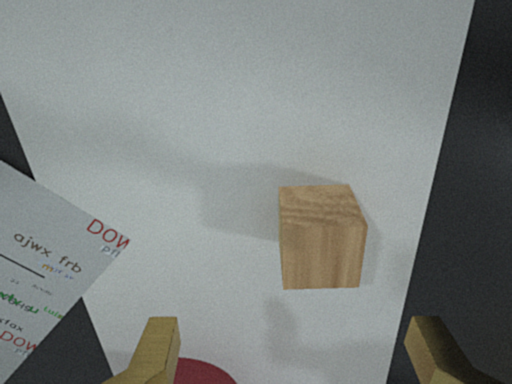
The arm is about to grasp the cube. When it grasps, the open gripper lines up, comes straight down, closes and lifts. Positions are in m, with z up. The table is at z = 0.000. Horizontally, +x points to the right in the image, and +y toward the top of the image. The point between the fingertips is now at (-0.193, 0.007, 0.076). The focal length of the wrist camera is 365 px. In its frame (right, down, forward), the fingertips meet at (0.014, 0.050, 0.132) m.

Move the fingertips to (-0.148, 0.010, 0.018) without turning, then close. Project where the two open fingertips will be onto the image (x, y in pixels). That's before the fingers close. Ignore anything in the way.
(290, 228) and (457, 228)

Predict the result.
A finger hits the cube on the way in.

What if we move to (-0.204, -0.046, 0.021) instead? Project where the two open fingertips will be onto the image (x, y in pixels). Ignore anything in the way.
(186, 311) and (333, 311)

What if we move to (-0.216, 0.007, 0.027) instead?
(149, 245) and (322, 245)

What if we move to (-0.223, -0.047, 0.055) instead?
(136, 369) and (307, 369)

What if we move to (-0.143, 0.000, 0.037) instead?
(303, 271) and (481, 271)
